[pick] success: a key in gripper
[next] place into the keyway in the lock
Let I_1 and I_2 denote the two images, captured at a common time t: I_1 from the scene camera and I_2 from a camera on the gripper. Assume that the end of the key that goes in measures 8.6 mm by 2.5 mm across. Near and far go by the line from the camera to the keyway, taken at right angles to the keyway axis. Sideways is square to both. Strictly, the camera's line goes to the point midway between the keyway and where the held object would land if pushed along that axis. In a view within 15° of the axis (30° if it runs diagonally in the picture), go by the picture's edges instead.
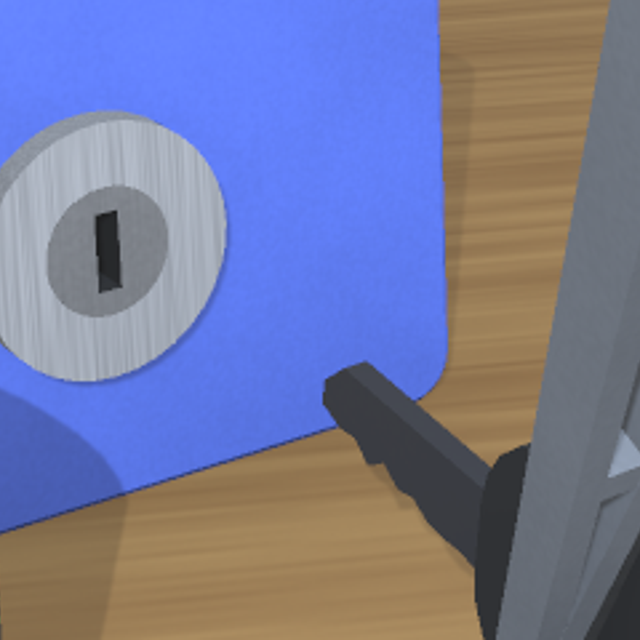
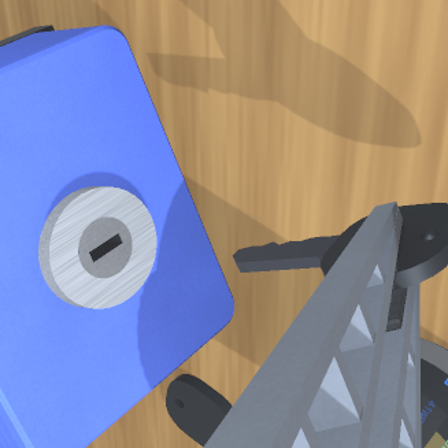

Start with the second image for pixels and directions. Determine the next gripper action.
Swing the key's back end 7° down in the image and 7° toward the camera, pivoting on its leading end. Shift the key 0.8 mm away from the camera. Then slide it straight in.
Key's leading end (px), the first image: [334, 388]
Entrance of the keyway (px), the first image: [108, 251]
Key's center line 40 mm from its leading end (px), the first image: [607, 629]
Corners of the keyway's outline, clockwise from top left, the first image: [93, 215], [117, 209], [122, 287], [98, 293]
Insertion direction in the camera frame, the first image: [-0.55, -0.20, 0.81]
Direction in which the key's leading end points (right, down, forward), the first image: [-0.57, -0.36, 0.73]
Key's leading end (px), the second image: [237, 257]
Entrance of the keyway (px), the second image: [106, 247]
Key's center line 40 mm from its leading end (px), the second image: [403, 244]
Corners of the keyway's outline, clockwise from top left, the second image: [88, 252], [118, 232], [122, 242], [93, 262]
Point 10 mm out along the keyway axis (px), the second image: [133, 249]
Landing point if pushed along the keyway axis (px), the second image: [103, 246]
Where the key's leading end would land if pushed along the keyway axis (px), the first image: [113, 245]
